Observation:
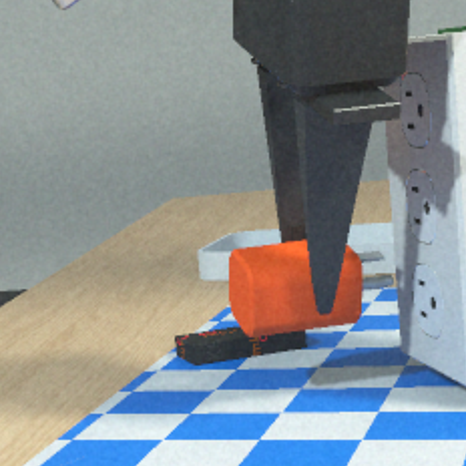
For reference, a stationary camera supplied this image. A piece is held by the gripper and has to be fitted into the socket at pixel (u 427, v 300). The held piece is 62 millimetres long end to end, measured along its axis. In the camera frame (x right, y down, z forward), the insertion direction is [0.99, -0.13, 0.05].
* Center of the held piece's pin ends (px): (386, 274)
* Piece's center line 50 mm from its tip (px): (267, 289)
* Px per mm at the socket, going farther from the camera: 0.9
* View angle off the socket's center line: 70°
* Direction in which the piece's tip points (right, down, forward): [0.99, -0.13, 0.09]
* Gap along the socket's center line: 0.0094 m
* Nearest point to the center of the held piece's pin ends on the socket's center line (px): (404, 303)
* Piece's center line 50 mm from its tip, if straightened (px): (265, 290)
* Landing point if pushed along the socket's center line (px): (408, 271)
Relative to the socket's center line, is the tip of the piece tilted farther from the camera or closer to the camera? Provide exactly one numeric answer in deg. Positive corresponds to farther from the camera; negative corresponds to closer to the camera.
2
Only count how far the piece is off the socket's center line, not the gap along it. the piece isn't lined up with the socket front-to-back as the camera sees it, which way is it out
back, away from the camera
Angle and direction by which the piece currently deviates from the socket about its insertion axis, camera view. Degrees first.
16° clockwise
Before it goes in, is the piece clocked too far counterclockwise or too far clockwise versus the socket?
clockwise
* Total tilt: 2°
